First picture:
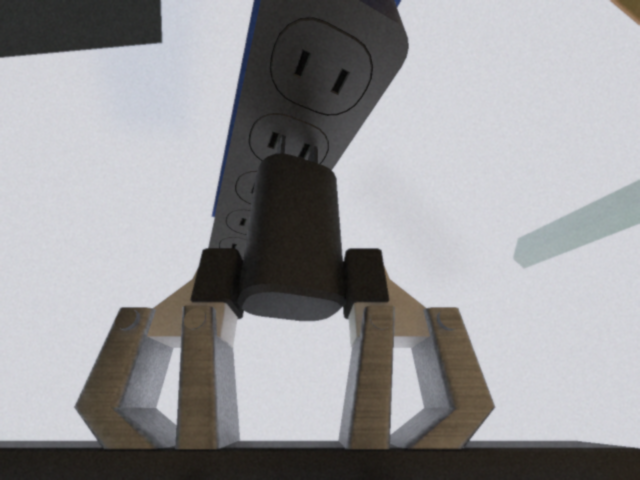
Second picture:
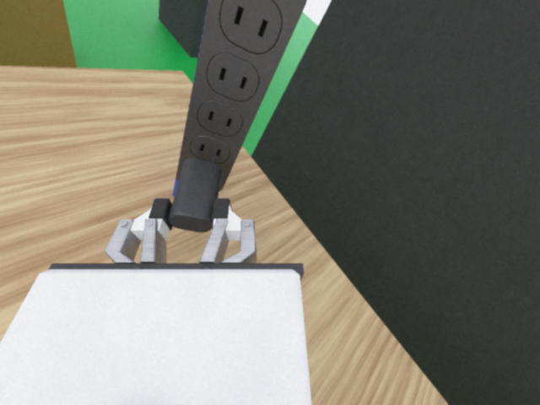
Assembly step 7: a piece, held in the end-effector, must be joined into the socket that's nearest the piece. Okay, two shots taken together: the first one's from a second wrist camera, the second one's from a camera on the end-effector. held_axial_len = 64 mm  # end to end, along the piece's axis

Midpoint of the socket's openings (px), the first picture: (289,146)
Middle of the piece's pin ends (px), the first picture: (297,146)
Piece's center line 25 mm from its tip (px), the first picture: (295,195)
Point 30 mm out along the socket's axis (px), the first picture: (284,207)
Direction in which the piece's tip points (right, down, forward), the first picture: [-0.01, -0.84, 0.54]
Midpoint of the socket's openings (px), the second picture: (210,150)
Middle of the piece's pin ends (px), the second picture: (206,151)
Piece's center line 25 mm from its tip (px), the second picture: (201,176)
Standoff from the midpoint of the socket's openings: 1 mm
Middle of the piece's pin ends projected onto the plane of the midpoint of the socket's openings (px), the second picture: (206,151)
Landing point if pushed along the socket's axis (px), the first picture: (297,145)
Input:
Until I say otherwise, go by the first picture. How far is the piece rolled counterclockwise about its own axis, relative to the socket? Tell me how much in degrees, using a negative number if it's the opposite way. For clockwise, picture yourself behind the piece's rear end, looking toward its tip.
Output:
1
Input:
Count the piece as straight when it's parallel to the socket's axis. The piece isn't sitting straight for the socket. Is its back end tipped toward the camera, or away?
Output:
Toward
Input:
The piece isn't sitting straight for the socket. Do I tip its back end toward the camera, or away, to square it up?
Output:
Away
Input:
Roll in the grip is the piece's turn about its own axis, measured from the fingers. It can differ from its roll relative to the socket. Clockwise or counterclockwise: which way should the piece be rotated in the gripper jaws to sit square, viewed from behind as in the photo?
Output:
Counterclockwise
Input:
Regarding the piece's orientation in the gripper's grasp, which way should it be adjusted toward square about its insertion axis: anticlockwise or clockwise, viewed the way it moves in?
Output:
Anticlockwise
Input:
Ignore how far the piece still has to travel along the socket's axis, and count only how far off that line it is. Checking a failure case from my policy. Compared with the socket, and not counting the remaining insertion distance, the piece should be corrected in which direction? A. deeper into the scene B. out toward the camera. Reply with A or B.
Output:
A
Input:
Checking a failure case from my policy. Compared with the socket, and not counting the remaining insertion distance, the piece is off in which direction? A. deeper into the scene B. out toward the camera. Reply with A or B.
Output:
B
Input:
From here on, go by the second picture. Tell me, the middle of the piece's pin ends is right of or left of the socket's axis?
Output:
Left
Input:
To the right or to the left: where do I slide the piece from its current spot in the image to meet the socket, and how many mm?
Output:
To the right, 3 mm
